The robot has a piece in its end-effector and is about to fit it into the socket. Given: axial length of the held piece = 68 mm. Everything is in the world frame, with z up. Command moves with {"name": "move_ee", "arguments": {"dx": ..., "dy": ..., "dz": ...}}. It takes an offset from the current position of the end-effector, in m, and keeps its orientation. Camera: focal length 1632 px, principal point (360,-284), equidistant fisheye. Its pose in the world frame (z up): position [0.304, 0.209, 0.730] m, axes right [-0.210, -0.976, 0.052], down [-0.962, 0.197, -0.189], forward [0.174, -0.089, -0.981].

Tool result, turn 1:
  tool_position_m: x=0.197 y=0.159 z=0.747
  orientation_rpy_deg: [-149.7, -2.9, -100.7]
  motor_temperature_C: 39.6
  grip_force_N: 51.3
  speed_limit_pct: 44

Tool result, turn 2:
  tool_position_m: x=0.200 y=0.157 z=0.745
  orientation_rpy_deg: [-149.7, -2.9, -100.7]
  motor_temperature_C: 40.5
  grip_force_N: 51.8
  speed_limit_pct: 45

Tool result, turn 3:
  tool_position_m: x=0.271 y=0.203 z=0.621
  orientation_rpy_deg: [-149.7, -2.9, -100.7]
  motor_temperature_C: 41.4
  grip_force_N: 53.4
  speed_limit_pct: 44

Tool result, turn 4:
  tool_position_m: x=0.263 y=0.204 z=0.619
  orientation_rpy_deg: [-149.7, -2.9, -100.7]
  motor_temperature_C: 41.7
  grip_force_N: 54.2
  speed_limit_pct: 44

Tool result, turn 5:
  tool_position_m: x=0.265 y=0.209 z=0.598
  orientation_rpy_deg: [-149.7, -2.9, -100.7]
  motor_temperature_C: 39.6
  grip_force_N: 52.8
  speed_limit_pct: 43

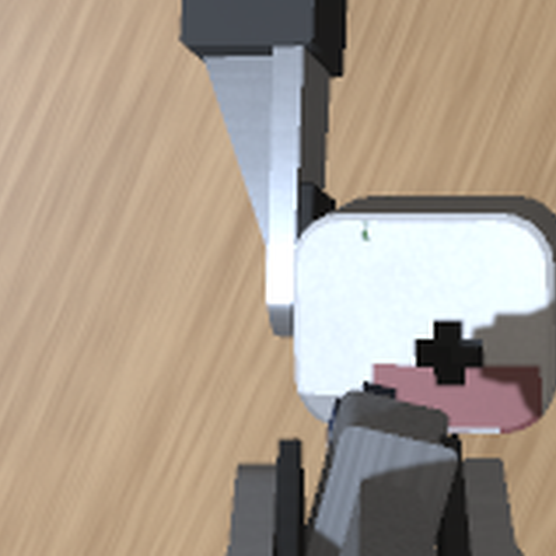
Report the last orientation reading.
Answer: [-149.7, -2.9, -100.7]

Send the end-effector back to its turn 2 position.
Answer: {"name": "move_ee", "arguments": {"dx": -0.065, "dy": -0.052, "dz": 0.147}}

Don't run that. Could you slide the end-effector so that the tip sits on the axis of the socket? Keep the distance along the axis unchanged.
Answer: {"name": "move_ee", "arguments": {"dx": 0.000, "dy": -0.003, "dz": 0.001}}

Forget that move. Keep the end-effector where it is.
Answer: {"name": "move_ee", "arguments": {"dx": 0.000, "dy": 0.000, "dz": 0.000}}
